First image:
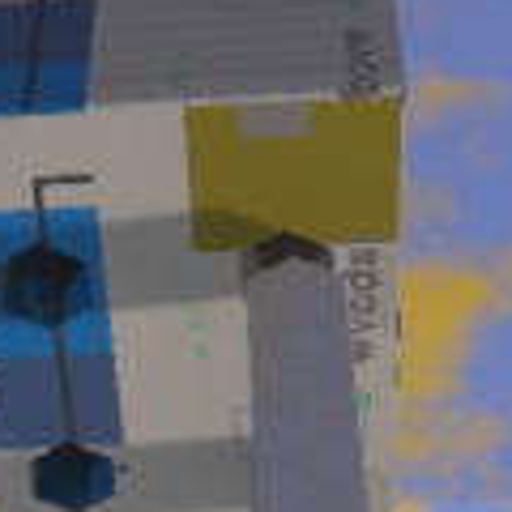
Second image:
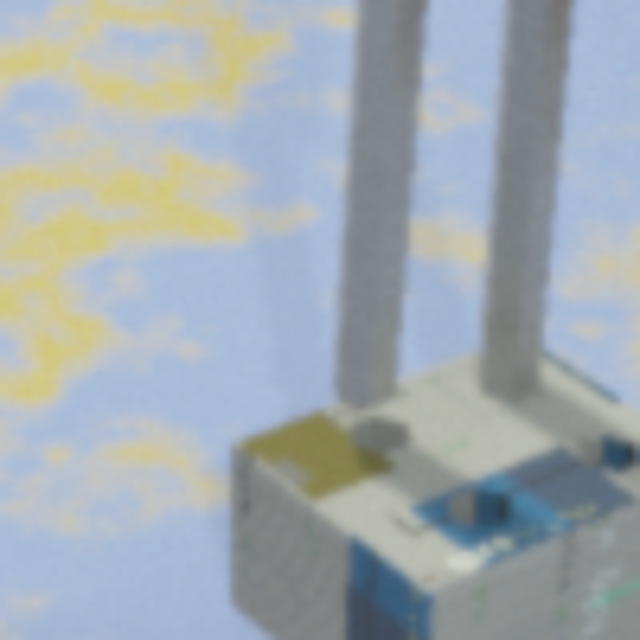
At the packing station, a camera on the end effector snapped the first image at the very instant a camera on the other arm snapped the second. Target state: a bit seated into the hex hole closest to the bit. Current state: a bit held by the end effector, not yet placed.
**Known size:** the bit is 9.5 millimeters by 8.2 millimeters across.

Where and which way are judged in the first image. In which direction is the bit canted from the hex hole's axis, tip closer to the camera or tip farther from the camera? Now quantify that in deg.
closer, 3°
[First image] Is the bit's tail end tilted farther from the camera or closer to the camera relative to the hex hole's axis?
farther
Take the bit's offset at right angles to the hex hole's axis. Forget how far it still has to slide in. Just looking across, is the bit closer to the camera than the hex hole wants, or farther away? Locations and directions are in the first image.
closer
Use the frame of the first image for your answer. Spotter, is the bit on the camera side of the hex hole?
Yes
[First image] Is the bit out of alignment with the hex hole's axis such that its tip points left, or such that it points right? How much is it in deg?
left, 1°
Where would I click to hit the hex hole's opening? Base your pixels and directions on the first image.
(286, 274)
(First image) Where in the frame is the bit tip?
(294, 297)
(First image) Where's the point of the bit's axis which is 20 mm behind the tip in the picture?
(307, 460)
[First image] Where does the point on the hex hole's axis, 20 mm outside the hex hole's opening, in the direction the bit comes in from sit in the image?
(292, 420)
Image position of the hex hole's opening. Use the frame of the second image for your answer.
(379, 434)
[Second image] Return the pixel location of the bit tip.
(363, 394)
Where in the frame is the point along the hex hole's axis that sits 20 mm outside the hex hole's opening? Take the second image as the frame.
(386, 307)
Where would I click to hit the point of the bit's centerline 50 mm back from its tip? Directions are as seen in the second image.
(388, 49)
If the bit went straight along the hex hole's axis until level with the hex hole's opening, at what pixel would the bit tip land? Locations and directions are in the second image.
(361, 438)
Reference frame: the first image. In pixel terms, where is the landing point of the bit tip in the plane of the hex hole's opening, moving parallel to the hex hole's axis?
(292, 249)
